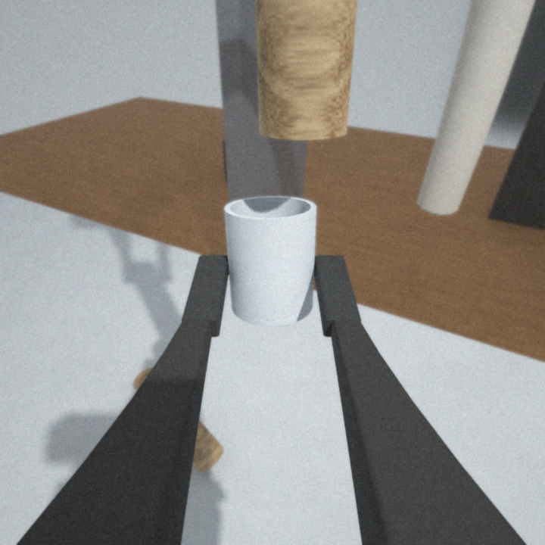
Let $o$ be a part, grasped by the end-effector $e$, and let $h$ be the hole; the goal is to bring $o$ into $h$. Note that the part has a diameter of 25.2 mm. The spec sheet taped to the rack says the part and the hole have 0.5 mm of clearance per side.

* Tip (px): (302, 132)
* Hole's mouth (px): (270, 206)
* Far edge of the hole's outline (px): (271, 197)
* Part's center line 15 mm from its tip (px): (304, 73)
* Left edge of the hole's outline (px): (230, 206)
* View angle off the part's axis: 81°
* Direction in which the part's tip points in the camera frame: [0.02, 0.87, 0.50]
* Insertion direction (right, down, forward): [0.02, 0.90, 0.43]
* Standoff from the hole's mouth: 22.4 mm
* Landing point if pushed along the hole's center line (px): (301, 208)
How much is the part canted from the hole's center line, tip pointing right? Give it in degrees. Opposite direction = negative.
0
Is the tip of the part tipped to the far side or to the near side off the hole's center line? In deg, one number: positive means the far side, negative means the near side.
5
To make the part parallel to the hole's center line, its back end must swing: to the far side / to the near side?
Far side
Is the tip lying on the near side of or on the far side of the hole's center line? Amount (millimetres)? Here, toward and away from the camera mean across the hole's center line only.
2.6 mm to the near side
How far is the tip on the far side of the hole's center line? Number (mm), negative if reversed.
-2.6
